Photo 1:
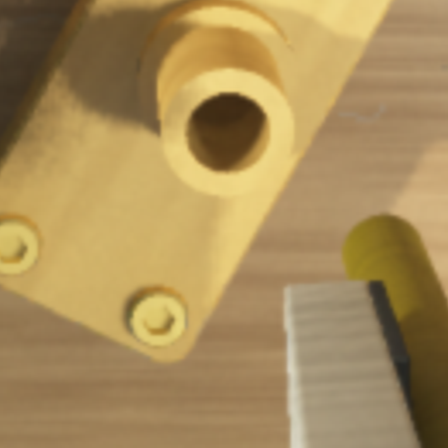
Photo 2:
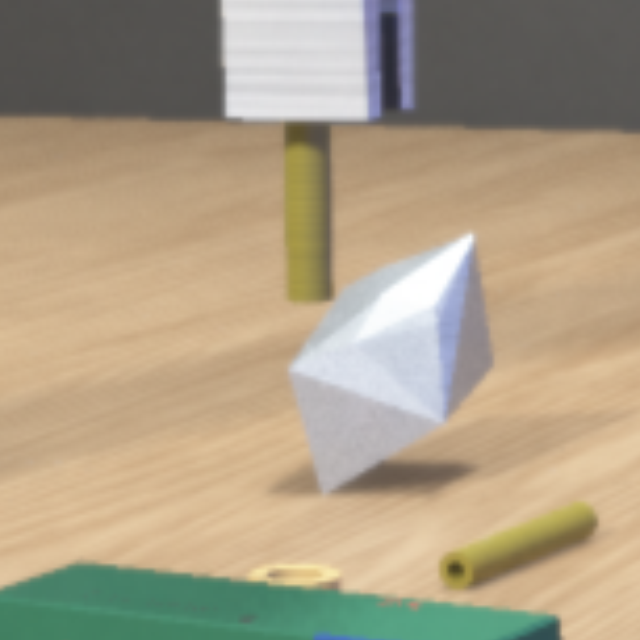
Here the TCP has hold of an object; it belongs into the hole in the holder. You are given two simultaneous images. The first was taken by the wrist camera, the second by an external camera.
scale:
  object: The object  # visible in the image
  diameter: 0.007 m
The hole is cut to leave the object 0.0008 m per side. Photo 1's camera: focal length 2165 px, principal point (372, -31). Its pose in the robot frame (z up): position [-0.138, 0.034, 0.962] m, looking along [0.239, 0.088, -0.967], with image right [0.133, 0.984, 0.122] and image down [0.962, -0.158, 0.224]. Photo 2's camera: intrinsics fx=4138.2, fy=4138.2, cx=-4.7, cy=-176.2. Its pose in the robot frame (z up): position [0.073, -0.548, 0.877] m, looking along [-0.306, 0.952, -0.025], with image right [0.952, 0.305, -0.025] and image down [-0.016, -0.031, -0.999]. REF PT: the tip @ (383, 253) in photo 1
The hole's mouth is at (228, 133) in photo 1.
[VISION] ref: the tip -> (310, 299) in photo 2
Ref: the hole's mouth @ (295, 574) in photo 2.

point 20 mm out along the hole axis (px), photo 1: (240, 197)
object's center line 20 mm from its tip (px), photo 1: (417, 346)
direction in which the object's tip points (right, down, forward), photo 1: [-0.13, -0.23, 0.97]
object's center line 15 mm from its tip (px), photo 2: (308, 198)
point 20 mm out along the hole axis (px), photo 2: (291, 437)
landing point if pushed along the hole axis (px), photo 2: (316, 559)
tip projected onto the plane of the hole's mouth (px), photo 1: (334, 120)
